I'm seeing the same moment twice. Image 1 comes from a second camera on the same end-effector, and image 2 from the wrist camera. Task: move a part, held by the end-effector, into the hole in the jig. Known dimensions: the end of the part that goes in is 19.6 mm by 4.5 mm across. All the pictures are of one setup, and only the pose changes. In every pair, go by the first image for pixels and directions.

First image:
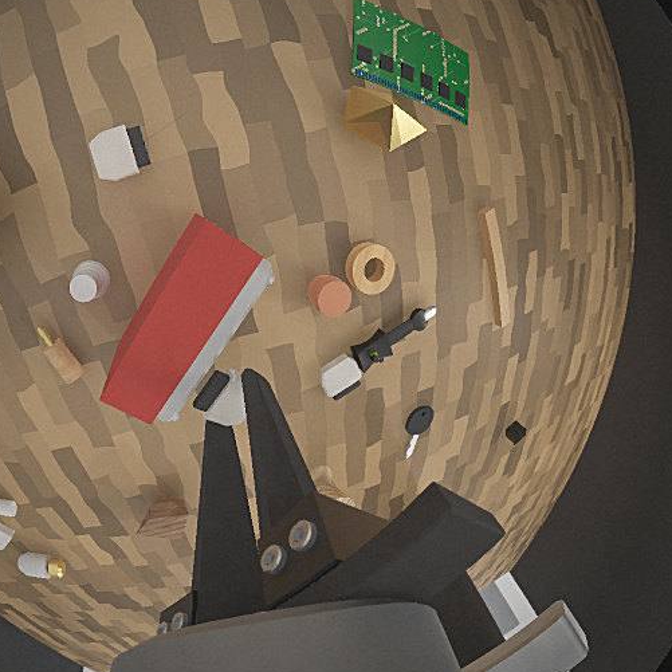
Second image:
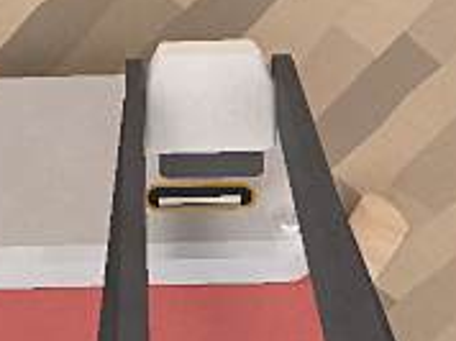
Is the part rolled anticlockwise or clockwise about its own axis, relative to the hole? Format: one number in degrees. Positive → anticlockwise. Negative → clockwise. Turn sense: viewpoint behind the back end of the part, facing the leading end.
0
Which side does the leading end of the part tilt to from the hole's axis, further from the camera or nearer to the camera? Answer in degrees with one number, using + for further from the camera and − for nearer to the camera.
-8
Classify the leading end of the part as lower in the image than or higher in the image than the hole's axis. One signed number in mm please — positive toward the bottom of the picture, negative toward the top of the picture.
2.5
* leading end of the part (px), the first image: (205, 389)

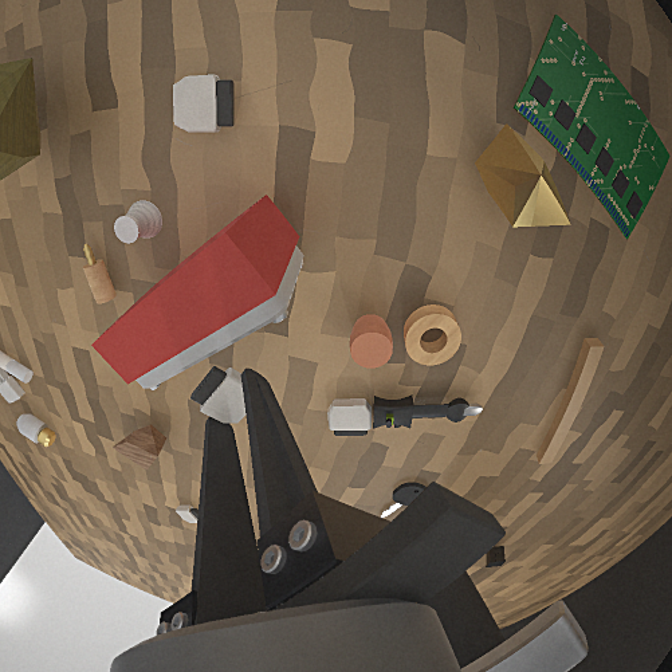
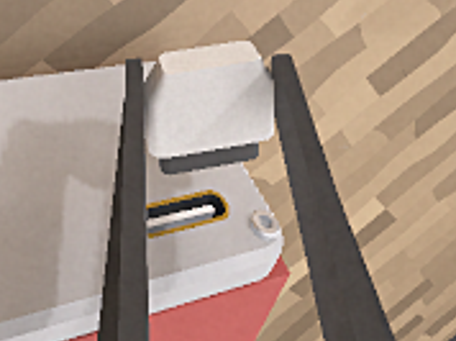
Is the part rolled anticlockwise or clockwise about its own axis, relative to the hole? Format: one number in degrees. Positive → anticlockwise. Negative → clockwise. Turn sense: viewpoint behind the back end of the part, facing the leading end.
-15
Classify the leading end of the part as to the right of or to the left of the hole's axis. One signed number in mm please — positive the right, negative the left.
-0.9
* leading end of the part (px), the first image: (202, 382)

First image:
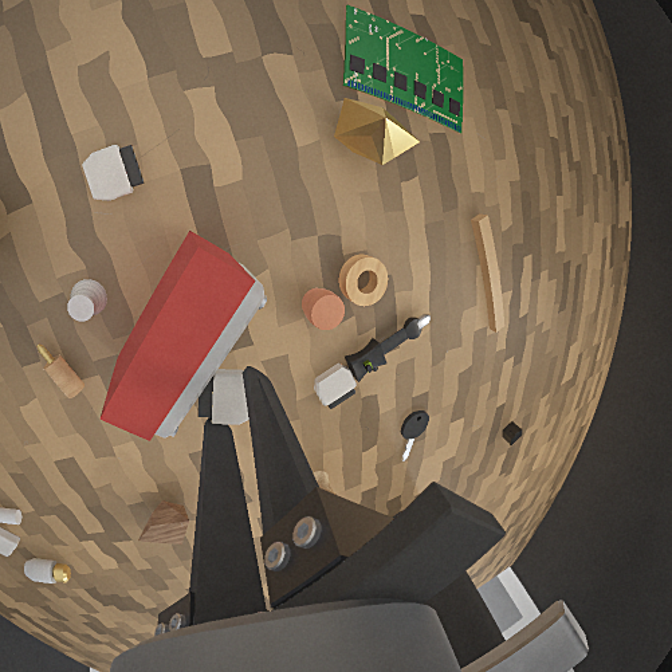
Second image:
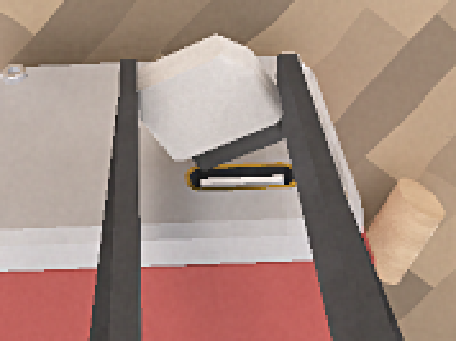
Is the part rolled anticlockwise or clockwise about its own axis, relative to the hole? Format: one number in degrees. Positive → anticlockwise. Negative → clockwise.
-6
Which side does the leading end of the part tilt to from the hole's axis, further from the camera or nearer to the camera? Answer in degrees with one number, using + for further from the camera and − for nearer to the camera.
20
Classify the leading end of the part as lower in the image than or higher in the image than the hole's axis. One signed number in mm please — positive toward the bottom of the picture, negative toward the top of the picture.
-0.5
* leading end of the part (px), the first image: (198, 396)

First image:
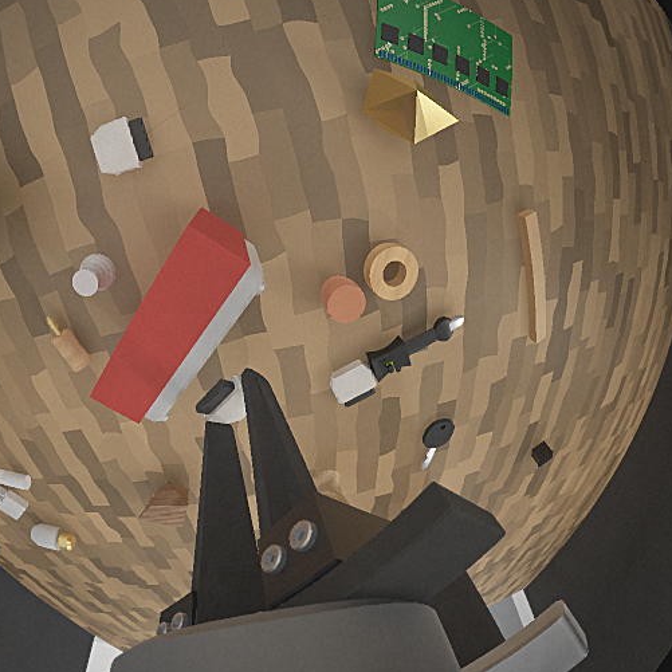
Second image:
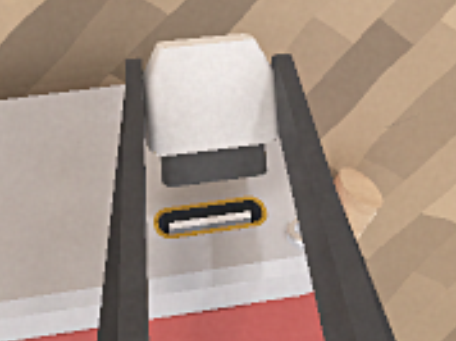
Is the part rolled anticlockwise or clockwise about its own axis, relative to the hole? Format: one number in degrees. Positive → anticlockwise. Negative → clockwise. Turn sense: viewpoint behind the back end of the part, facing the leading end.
3
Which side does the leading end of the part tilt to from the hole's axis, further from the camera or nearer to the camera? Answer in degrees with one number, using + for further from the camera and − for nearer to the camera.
-24
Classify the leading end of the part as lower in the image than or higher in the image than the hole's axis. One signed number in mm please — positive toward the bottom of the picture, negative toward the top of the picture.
1.5
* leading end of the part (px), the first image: (209, 396)

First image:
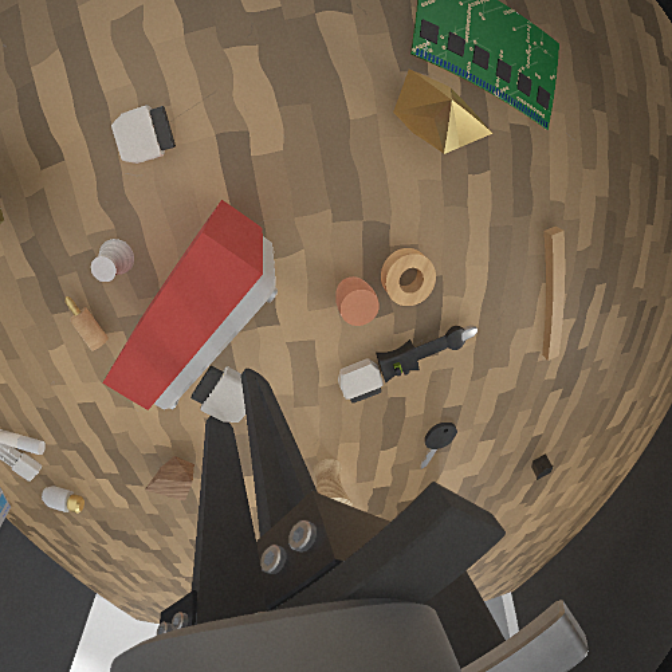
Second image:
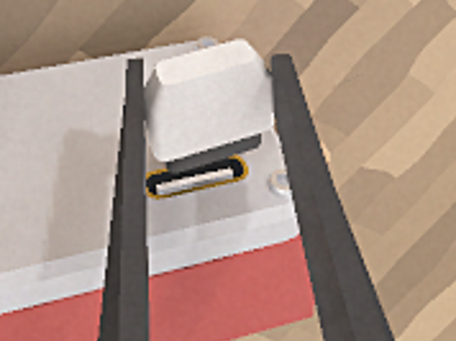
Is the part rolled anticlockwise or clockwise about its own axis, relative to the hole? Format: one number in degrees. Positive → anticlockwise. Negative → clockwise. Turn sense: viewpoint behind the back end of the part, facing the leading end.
-1
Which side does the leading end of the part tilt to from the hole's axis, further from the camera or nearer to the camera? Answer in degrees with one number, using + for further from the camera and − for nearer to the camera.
8
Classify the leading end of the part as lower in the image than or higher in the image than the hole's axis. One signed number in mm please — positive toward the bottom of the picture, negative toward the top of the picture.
2.8
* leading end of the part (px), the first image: (200, 382)

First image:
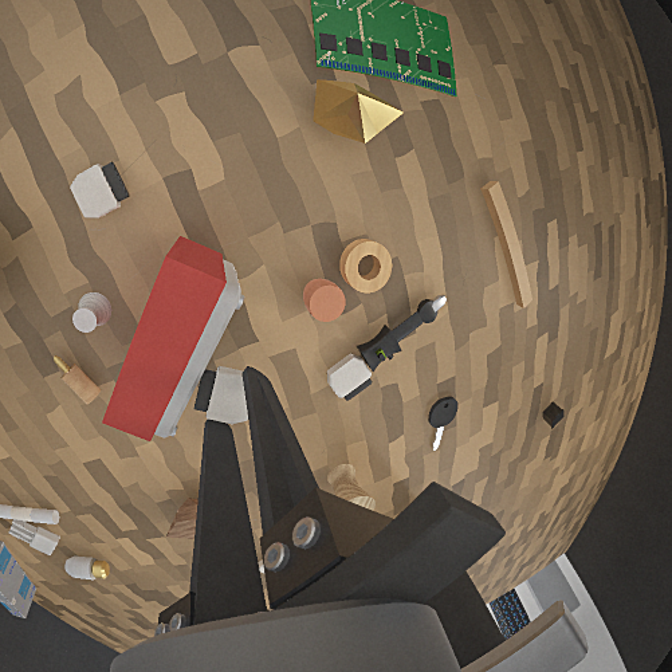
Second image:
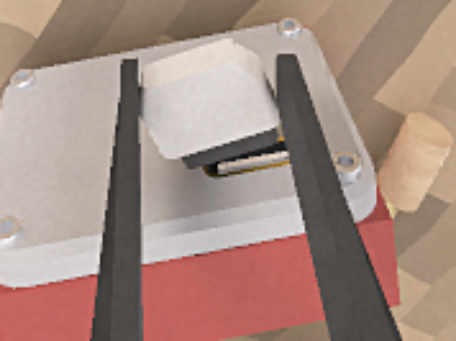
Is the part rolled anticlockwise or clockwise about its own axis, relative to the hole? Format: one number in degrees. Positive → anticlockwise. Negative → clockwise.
-4
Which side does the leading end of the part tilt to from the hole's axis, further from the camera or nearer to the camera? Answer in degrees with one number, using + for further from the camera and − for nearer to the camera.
11
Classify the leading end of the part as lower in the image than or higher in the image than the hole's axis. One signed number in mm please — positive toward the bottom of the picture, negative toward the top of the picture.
-4.0
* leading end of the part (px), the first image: (198, 389)
